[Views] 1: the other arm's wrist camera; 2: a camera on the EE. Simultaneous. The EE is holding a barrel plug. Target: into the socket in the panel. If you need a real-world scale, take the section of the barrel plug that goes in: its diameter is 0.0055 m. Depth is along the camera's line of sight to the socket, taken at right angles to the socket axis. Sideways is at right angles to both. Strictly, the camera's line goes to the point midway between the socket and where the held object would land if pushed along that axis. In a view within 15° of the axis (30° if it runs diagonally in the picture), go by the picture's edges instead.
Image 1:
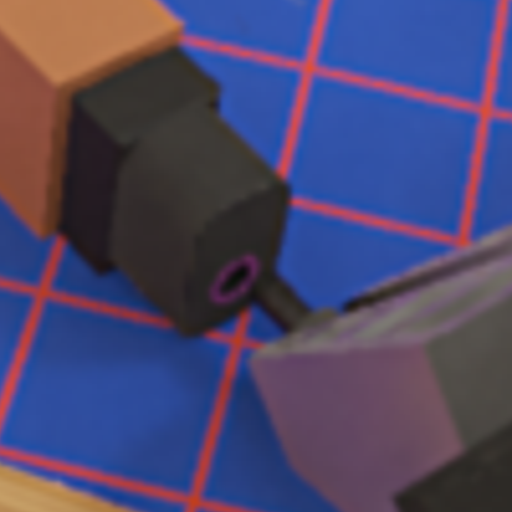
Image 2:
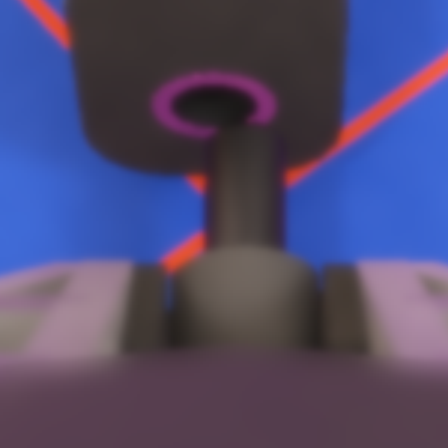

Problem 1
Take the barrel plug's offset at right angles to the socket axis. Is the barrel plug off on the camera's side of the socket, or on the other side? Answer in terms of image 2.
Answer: the camera's side
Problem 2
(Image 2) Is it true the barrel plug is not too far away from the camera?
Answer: Yes
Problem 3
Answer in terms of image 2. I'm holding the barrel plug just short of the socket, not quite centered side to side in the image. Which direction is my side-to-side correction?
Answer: Leftward.
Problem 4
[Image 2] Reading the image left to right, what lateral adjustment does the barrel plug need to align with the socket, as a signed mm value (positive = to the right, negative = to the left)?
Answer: -2.1 mm
